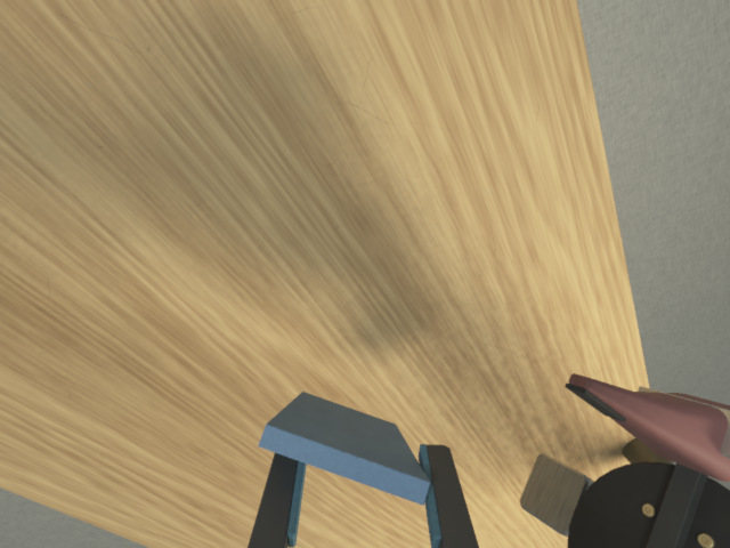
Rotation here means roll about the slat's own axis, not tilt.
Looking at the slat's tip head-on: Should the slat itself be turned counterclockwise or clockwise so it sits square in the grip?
clockwise
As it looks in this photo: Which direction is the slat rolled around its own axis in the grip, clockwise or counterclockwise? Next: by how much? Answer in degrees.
17 deg clockwise
